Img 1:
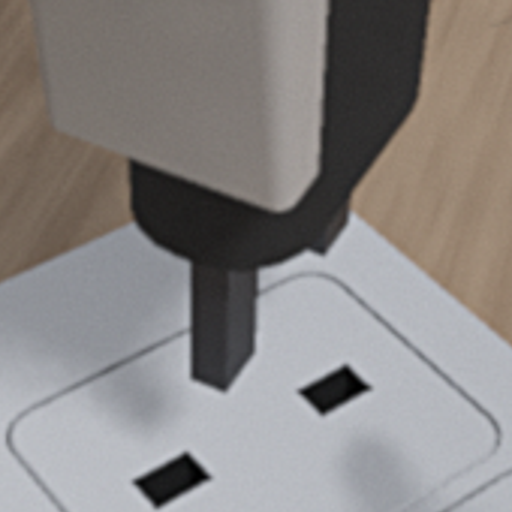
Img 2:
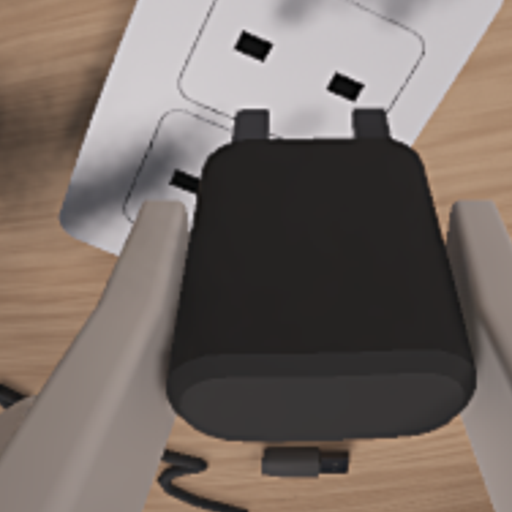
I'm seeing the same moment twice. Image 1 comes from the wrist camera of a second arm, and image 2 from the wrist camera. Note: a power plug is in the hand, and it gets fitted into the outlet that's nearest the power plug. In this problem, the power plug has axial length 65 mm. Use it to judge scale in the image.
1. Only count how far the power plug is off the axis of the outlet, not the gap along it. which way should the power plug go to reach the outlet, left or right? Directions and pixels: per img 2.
left
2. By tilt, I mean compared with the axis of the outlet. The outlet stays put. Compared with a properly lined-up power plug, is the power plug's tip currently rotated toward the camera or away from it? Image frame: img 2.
The tip is rotated 3° toward the camera.
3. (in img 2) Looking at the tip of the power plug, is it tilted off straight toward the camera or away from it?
Toward
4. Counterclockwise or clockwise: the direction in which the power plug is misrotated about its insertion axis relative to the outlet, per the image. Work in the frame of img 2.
counterclockwise
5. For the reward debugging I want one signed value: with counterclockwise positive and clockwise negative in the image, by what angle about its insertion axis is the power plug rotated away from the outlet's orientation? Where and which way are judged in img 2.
27°
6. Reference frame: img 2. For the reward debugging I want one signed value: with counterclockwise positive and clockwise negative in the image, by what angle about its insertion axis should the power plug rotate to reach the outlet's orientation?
-27°
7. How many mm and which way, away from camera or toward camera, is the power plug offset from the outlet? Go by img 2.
1.3 mm away from the camera.
